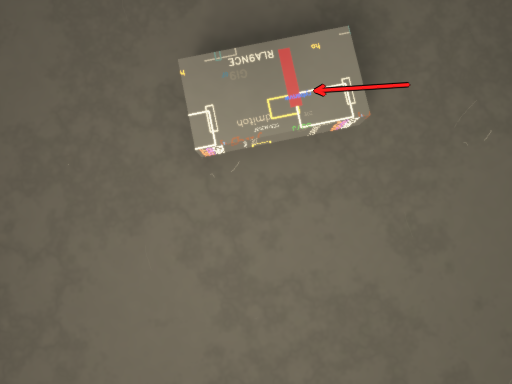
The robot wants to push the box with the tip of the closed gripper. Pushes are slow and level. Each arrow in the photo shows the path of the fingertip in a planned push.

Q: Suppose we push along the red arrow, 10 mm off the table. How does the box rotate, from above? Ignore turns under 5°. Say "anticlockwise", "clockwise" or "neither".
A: neither
